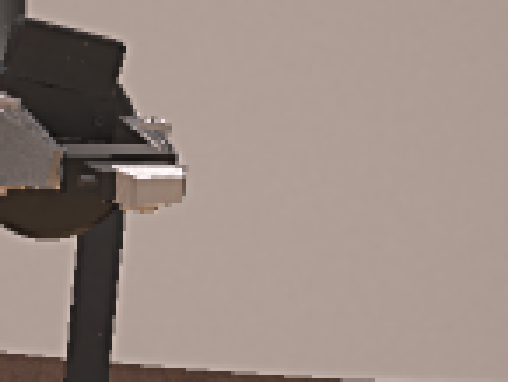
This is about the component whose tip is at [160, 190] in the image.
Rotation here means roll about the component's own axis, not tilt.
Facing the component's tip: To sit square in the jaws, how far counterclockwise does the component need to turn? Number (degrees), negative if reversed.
-9

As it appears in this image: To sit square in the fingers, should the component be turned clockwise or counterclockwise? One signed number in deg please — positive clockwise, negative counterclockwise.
9
